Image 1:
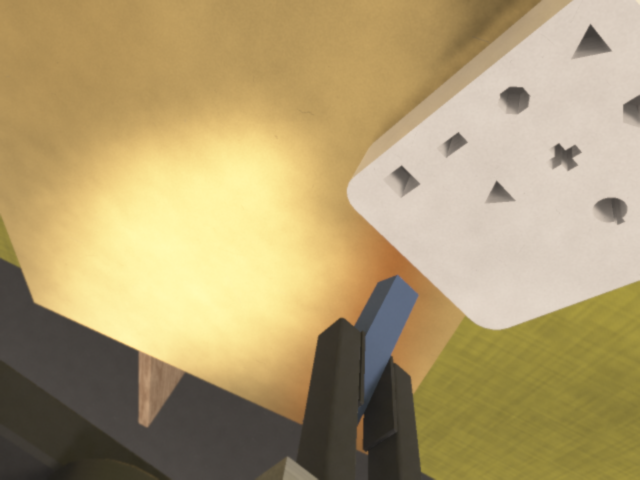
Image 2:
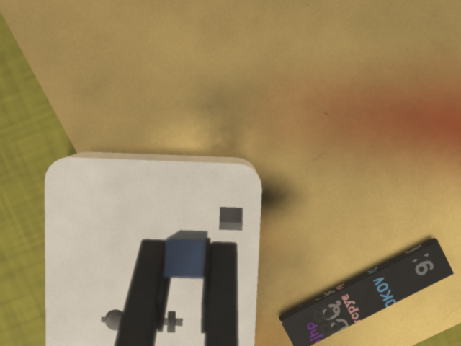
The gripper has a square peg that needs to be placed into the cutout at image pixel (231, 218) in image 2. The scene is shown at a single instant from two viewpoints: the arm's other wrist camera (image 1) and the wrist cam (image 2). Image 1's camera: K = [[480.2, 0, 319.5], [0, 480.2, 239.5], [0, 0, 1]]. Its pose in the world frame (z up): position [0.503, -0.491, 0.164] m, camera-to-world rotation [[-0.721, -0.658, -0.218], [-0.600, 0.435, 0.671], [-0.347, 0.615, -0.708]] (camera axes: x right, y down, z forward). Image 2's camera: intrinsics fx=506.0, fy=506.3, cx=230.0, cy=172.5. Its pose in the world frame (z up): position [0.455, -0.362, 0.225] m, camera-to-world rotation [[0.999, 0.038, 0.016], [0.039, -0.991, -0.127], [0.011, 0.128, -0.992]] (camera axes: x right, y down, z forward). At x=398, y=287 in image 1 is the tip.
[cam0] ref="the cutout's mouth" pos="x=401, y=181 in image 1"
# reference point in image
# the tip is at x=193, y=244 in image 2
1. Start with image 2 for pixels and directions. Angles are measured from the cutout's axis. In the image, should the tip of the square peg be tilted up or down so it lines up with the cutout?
up
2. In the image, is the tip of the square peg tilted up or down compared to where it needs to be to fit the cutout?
down
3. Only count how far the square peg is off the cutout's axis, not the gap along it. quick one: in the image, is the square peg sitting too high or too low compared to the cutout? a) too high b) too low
a
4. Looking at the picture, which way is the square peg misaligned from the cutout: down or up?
Up
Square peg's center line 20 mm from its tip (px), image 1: x=370, y=343
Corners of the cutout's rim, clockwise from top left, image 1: x=382, y=179, x=401, y=165, x=420, y=184, x=400, y=198
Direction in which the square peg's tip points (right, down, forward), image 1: [0.46, -0.68, 0.56]
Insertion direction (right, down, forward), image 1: [0.35, -0.61, 0.71]
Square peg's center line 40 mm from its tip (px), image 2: x=186, y=256
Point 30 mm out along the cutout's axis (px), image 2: x=232, y=237
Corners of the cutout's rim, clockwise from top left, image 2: x=219, y=206, x=243, y=207, x=242, y=230, x=219, y=229
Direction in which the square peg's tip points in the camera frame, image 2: [-0.03, 0.07, 1.00]
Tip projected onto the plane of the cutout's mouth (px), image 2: x=199, y=217
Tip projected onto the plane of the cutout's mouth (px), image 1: x=425, y=207
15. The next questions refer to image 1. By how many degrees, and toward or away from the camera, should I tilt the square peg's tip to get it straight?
9.6 degrees, away from the camera.
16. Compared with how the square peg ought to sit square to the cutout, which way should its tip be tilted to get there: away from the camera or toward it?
Away from the camera
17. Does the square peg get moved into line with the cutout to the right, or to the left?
left
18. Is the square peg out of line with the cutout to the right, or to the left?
right
